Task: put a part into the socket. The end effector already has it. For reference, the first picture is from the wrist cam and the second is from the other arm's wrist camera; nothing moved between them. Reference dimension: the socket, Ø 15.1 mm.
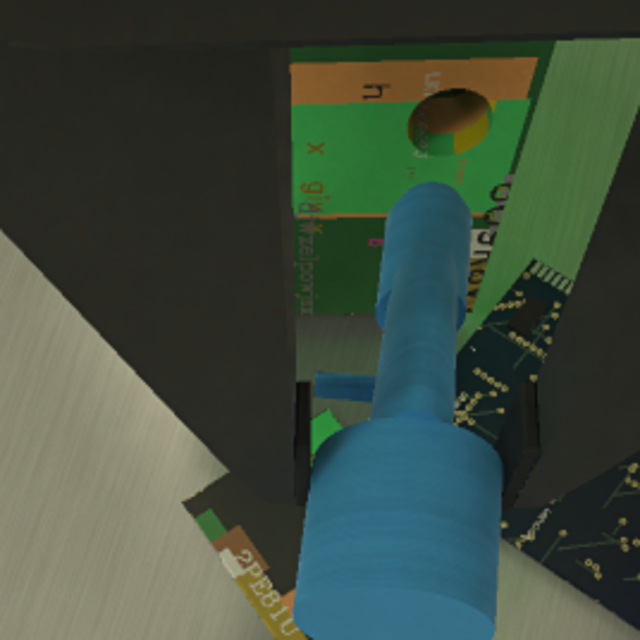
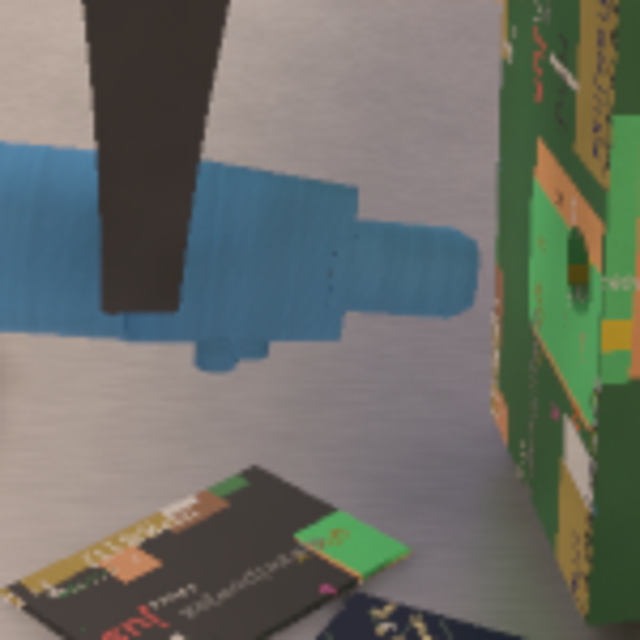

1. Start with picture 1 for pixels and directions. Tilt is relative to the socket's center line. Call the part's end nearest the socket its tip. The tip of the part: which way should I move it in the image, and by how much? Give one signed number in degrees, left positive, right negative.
4°
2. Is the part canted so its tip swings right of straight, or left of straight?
Right
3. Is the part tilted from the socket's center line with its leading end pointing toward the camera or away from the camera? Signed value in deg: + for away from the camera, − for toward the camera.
+8
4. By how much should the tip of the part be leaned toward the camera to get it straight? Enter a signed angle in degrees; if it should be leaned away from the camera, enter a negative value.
8°
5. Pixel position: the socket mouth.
[449, 124]
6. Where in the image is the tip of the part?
[430, 208]
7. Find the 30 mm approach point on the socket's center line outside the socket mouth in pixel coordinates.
[451, 270]
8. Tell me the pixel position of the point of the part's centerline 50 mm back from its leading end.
[407, 453]
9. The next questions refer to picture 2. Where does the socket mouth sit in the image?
[578, 271]
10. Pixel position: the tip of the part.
[473, 275]
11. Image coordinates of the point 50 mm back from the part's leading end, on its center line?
[157, 249]
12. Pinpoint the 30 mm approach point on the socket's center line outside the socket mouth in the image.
[395, 284]
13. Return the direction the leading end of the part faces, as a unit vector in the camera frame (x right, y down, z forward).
[0.97, 0.10, 0.20]
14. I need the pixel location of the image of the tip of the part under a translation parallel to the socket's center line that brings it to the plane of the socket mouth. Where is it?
[572, 267]
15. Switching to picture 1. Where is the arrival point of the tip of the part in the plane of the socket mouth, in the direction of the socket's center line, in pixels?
[429, 128]
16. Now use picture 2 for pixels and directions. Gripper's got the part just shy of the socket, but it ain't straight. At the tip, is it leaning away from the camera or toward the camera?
Toward
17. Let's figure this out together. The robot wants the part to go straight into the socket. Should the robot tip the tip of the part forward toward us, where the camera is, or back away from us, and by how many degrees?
Back away from us, 2 degrees.
